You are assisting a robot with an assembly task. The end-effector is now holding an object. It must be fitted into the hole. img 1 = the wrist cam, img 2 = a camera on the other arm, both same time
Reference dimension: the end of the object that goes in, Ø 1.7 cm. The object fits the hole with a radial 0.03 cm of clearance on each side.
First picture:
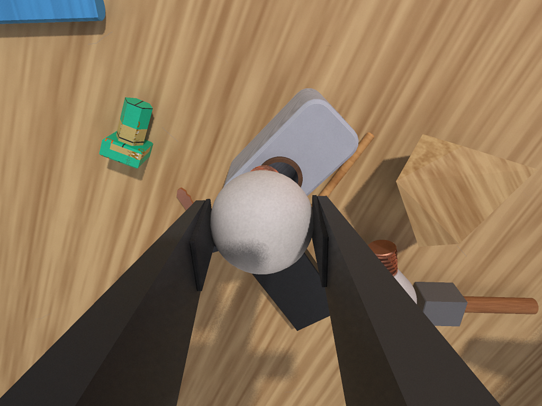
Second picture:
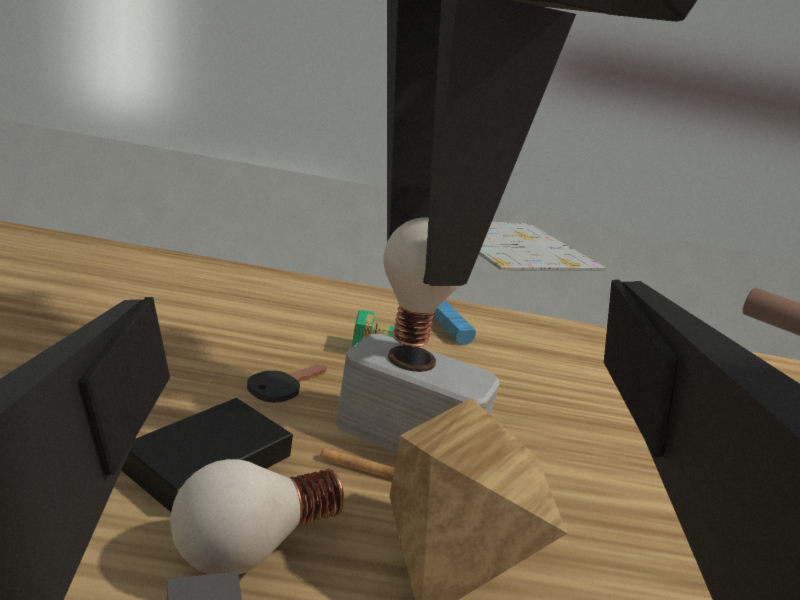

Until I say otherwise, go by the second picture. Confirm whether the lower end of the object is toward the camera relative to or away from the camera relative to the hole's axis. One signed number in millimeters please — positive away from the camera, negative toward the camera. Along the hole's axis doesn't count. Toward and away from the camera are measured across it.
6.8
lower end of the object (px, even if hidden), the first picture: (264, 182)
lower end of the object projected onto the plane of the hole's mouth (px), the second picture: (408, 348)
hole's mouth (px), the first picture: (279, 180)
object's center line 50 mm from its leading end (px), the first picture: (261, 238)
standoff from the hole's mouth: 4.8 mm
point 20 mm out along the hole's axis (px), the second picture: (420, 315)
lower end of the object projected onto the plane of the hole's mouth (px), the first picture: (264, 178)
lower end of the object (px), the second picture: (410, 339)
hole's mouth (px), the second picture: (412, 356)

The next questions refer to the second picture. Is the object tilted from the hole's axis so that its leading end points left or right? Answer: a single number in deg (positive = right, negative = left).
0

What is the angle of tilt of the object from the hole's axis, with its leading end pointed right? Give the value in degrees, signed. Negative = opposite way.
0
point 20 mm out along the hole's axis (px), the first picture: (280, 197)
